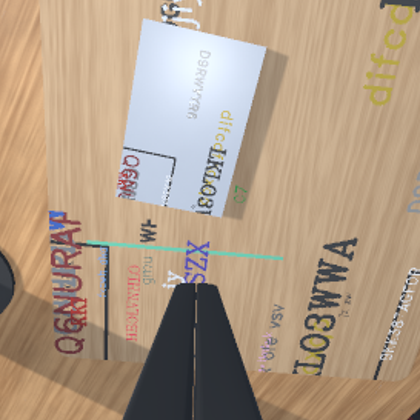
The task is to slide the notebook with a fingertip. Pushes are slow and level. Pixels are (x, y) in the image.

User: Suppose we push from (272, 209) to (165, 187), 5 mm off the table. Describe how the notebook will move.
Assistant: It slides, and turns clockwise by about 30° (seen from above).
